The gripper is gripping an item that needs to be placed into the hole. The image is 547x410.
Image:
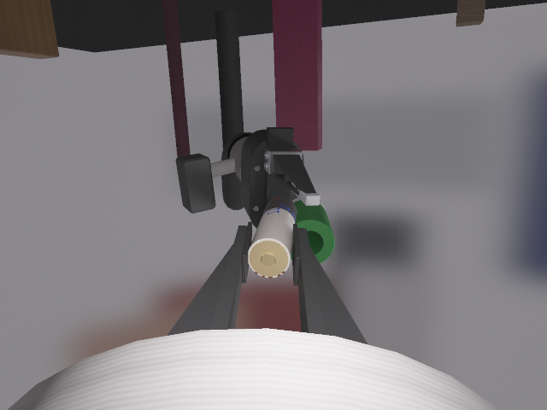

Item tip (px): (281, 211)
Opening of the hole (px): (309, 243)
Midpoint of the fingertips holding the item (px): (272, 235)
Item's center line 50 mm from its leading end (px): (268, 258)
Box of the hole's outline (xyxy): [295, 230, 323, 255]
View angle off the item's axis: 19°
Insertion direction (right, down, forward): [0.02, -0.33, 0.94]
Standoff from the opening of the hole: 32.2 mm
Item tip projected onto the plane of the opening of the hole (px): (280, 190)
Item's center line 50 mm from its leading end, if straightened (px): (281, 264)
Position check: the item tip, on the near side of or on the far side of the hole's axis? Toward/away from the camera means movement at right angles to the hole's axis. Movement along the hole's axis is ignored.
Near side
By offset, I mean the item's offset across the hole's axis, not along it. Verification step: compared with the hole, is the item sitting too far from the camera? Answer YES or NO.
NO
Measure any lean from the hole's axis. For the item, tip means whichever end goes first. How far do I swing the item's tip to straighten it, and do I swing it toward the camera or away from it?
3°, toward the camera
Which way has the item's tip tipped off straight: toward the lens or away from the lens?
Away from the lens, by 3°.
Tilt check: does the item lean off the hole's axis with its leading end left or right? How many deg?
Right, 5°
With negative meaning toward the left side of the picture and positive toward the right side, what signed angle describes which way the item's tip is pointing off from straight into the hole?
+5°
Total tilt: 5°
